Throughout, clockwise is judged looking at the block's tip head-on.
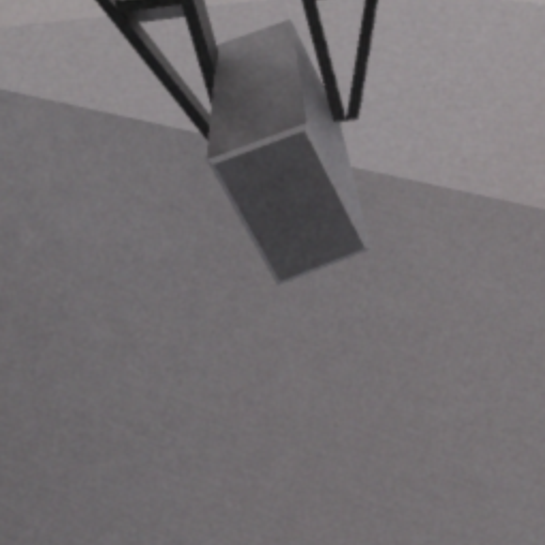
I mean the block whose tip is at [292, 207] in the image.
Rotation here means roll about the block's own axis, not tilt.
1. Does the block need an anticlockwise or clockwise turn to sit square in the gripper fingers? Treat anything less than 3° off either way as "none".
clockwise
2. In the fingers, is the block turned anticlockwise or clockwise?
anticlockwise
